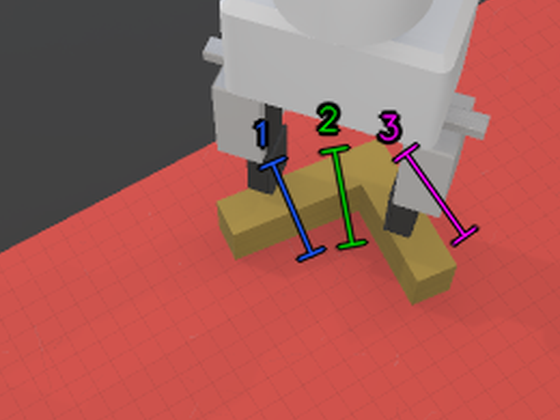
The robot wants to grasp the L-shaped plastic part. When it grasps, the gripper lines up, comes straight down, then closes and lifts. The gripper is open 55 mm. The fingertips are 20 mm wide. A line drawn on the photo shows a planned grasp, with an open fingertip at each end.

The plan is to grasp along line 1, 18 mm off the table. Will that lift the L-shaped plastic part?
Yes
